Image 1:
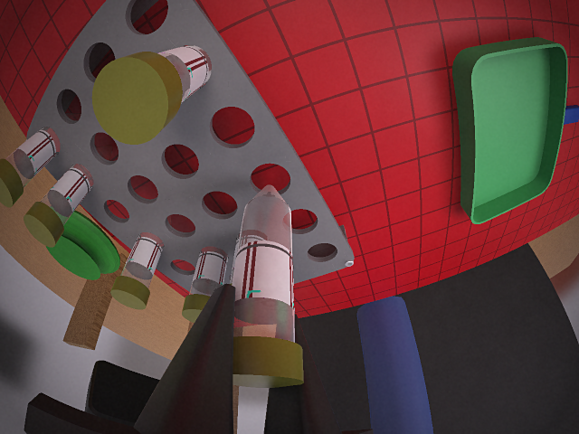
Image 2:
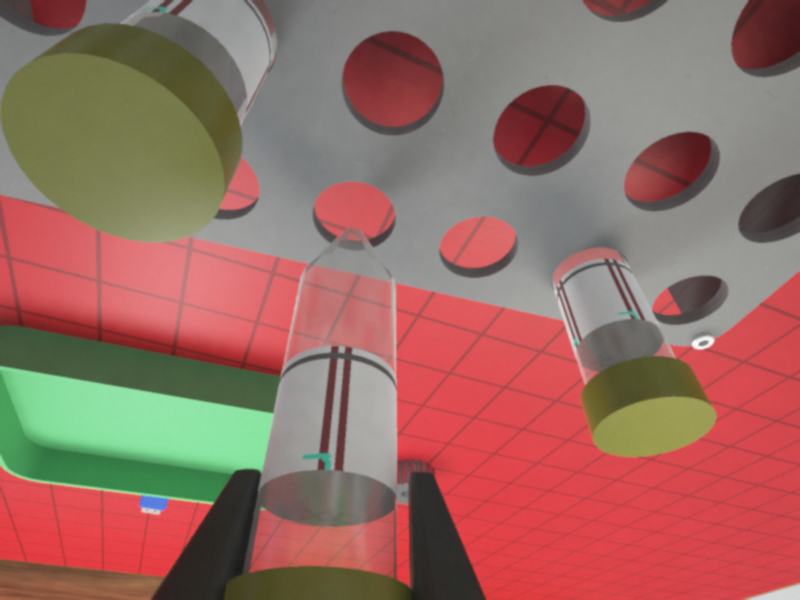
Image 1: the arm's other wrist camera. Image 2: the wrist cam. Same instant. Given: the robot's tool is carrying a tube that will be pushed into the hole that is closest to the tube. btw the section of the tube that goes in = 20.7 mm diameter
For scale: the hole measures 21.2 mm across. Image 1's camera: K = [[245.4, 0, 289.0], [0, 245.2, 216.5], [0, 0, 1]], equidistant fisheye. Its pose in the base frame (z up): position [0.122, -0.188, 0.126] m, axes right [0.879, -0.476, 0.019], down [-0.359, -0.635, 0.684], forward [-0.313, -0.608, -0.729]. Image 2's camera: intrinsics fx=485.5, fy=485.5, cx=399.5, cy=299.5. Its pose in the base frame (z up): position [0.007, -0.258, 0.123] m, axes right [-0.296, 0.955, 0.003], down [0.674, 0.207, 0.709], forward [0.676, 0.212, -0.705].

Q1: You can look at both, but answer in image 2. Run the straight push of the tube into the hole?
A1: Yes. It's lined up and straight, so push it straight in.
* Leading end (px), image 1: (269, 189)
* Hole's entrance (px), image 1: (270, 180)
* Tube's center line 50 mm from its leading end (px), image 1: (263, 274)
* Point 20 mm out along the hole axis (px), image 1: (268, 206)
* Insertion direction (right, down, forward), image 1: [-0.02, -0.68, 0.73]
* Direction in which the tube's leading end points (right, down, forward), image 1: [-0.02, -0.68, 0.73]
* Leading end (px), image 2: (352, 235)
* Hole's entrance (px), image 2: (354, 218)
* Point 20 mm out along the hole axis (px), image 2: (348, 270)
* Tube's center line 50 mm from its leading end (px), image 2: (336, 415)
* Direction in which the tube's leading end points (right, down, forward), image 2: [-0.01, -0.71, 0.70]
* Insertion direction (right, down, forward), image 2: [0.00, -0.71, 0.71]
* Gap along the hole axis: 7.3 mm
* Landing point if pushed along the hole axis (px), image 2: (354, 218)
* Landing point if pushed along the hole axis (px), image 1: (270, 180)
